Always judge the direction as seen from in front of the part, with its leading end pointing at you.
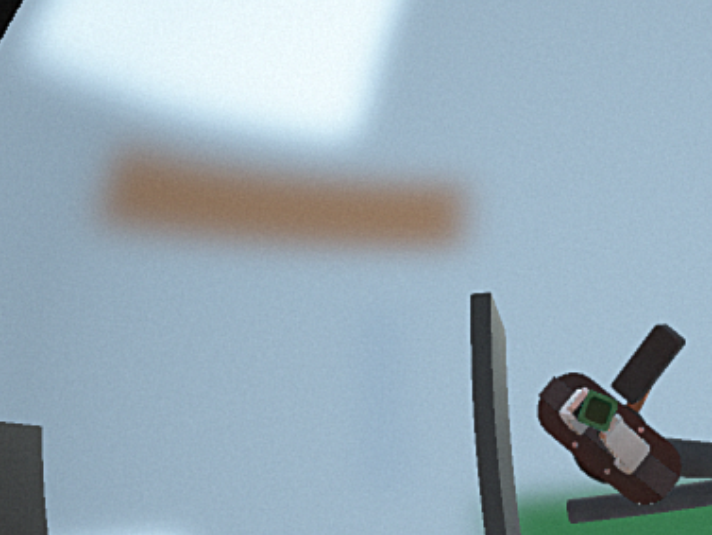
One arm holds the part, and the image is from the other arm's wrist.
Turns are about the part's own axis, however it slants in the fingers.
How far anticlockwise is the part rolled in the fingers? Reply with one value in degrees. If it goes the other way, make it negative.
18

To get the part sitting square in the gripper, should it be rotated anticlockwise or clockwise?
clockwise
